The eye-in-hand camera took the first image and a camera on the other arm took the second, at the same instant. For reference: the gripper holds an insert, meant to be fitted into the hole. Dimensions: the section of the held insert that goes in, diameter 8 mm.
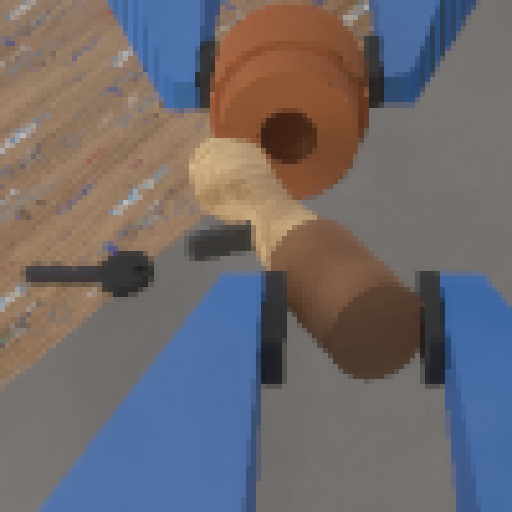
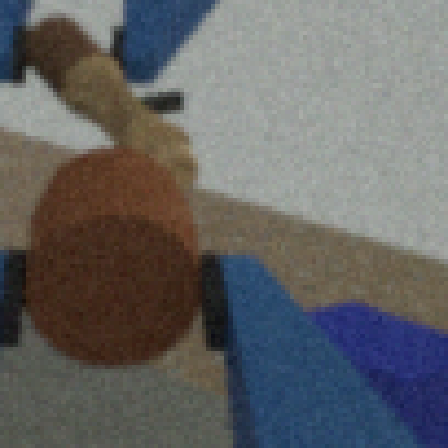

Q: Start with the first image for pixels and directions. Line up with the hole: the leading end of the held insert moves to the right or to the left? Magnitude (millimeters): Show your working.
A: Tip at (214, 160), hole at (288, 136)
Gap along the axis ≈ 9.5 mm
Pushed straight in, it lands at (217, 132)
Its miss has a component of 71.5 px to the left
Scale that way ≈ 7.03 px/mm
Offset = 71.5 / 7.03 = 10.2 mm
So: right, 10.2 mm
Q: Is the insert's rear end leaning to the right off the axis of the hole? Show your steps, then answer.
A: Tip at (214, 160)
50 mm back along its center line: (364, 317)
If it were straight, that would be at (191, 352)
The difference has a component of 170.0 px to the right
At about 9.02 px/mm, that's 170.0 / 9.02 = 18.8 mm
Its rear end leans asin(18.8 / 50) = 22° that way, so its tip points to the left
So: yes
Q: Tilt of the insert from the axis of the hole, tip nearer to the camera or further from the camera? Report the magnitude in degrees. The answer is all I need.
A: further, 5°
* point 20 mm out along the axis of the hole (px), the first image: (287, 199)
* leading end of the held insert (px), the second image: (179, 176)
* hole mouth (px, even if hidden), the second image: (112, 209)
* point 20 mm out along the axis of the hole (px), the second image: (111, 151)
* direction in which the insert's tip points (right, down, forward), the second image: [0.37, 0.46, -0.81]
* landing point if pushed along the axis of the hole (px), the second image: (182, 205)
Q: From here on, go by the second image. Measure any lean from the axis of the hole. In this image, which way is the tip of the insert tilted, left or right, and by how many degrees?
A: Right, 22 degrees
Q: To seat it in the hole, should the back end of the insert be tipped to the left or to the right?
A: right
